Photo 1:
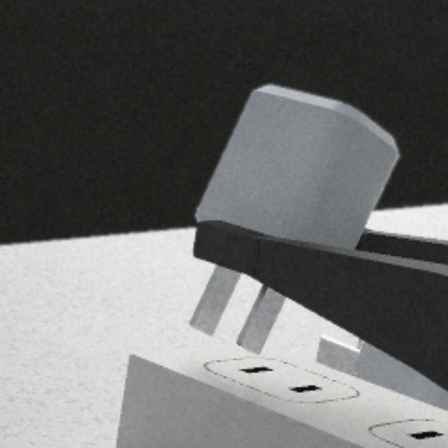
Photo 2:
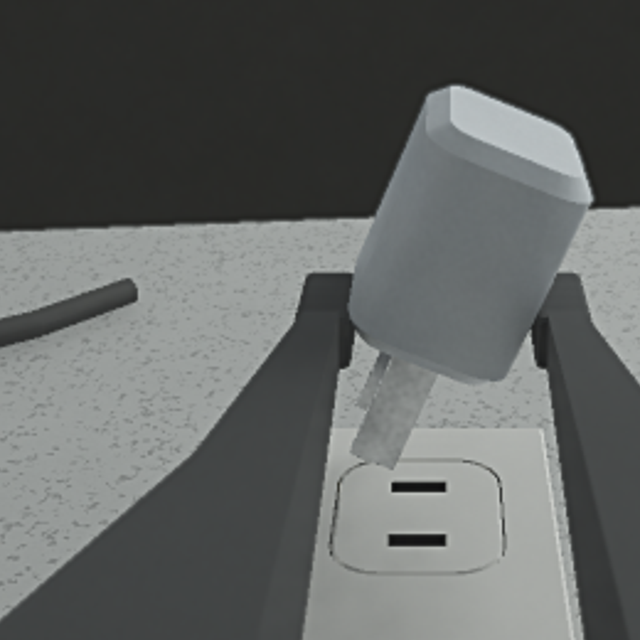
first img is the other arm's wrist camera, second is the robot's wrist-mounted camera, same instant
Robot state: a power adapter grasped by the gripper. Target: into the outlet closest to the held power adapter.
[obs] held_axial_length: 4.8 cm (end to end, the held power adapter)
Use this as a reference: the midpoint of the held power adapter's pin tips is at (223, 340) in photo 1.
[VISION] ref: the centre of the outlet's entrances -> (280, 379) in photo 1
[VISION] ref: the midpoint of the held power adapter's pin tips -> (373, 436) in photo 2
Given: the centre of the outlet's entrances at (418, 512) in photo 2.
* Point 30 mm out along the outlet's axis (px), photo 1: (308, 225)
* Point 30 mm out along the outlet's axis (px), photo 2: (417, 299)
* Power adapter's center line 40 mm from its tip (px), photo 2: (489, 182)
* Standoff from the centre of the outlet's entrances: 5.3 mm
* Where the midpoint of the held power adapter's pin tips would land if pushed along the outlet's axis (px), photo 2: (374, 471)
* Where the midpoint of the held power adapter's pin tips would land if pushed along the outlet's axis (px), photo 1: (218, 366)
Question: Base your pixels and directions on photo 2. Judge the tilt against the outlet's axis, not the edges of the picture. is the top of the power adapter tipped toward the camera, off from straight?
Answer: yes
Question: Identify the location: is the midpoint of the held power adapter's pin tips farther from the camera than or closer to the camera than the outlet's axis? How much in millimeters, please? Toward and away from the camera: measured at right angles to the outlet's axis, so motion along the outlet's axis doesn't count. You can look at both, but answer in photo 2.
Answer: Farther, 10.7 mm
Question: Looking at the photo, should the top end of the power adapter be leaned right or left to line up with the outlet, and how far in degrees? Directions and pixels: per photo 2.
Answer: Left, 23°
